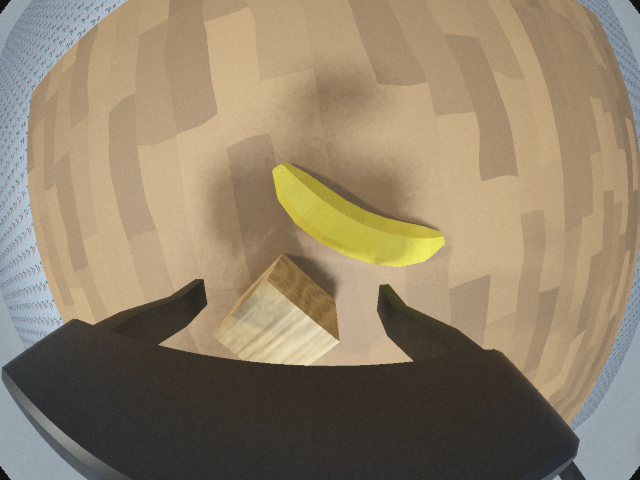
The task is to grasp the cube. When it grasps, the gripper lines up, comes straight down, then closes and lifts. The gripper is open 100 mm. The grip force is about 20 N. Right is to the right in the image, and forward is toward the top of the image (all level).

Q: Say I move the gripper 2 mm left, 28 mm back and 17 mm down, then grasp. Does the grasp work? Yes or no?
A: Yes
